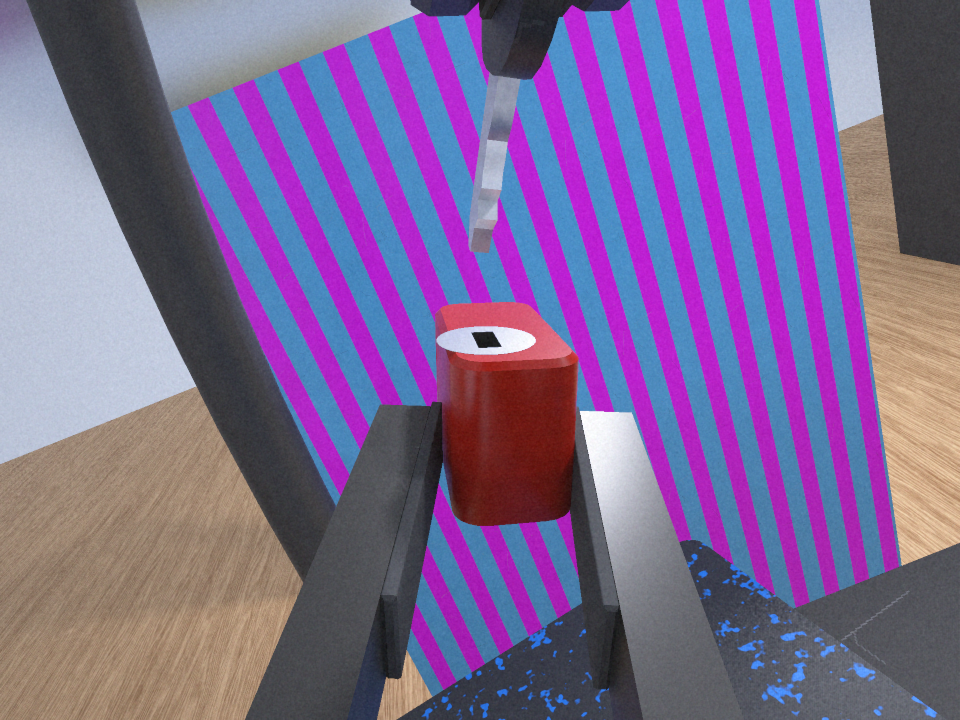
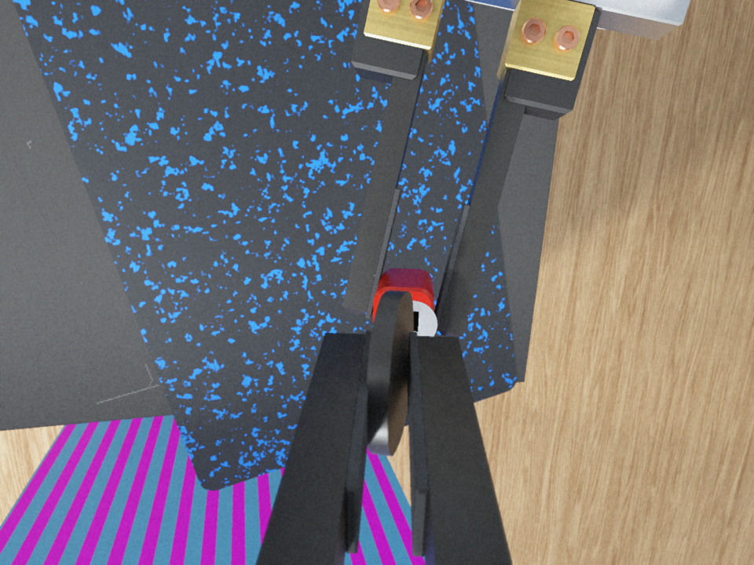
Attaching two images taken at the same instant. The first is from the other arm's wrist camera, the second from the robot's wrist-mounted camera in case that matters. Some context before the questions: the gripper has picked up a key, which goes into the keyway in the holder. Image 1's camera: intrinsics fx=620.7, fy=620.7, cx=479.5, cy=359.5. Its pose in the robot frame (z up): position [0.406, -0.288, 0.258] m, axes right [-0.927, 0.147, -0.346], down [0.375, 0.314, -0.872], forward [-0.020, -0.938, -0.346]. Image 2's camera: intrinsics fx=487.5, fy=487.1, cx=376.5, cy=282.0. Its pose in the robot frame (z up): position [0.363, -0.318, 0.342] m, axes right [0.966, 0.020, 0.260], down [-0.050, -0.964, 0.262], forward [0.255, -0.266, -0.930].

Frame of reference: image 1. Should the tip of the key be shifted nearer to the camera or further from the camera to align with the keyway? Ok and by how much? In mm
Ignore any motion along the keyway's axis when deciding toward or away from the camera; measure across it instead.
Further, 0.1 mm
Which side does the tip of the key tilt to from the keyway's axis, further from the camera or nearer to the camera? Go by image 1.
Further
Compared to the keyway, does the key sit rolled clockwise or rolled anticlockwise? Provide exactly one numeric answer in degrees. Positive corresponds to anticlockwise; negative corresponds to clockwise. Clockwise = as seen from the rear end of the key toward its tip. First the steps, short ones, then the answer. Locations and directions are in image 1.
Across its tip, its midline runs from x=469, y=248 to x=487, y=250
Matched to the keyway, that would run from x=469, y=248 to x=487, y=250
So it's rolled about 0°
Final answer: 0
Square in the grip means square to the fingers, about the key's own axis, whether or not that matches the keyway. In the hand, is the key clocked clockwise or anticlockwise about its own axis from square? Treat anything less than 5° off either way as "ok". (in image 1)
ok
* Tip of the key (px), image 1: x=478, y=249
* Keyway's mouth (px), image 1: x=485, y=339
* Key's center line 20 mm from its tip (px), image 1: x=506, y=64
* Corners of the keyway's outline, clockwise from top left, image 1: x=471, y=332, x=492, y=331, x=502, y=347, x=478, y=348
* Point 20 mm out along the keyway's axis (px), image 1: x=486, y=170
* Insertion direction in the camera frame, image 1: [0.00, 0.95, 0.32]
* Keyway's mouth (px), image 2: x=412, y=324
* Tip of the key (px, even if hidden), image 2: x=415, y=341
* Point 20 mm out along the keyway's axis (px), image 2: x=410, y=356
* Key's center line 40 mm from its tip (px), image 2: x=383, y=379
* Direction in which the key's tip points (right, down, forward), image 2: [0.20, -0.02, 0.98]
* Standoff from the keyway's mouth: 11.1 mm
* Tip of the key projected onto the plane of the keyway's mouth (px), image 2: x=416, y=324
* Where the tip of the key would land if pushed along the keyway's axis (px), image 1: x=478, y=339
